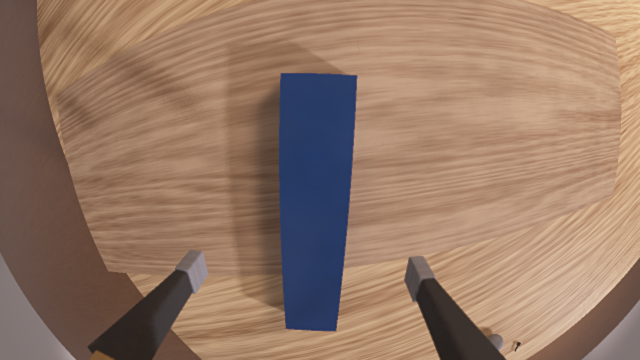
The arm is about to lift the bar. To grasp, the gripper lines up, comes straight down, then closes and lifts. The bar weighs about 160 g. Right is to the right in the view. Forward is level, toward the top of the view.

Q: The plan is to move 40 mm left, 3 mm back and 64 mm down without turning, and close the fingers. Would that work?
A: No.

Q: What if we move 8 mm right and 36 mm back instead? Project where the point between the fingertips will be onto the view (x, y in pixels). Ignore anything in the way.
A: (318, 318)

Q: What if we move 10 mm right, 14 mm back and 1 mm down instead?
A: (323, 289)
